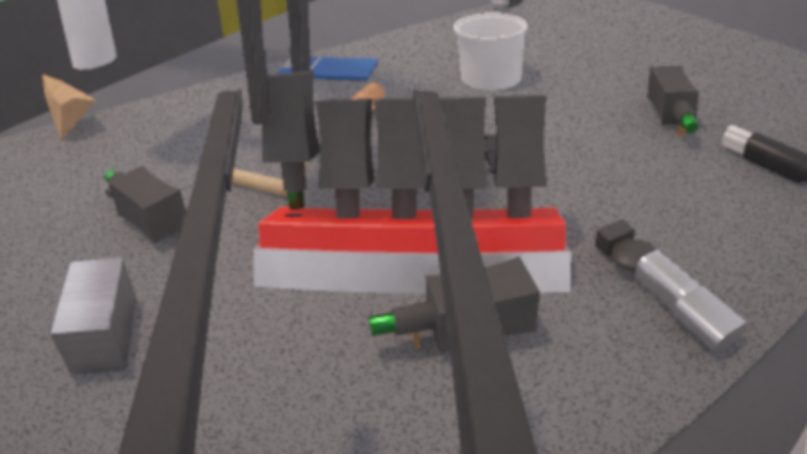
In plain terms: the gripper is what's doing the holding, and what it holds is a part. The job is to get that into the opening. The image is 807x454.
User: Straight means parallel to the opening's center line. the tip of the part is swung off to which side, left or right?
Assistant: right

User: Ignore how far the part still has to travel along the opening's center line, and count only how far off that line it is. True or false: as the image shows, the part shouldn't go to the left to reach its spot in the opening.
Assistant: False

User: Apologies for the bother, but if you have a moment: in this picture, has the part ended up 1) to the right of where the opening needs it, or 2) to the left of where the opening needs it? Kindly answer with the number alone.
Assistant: 1

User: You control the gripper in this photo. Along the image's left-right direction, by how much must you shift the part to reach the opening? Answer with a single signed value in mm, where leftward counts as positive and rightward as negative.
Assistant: +1.6 mm
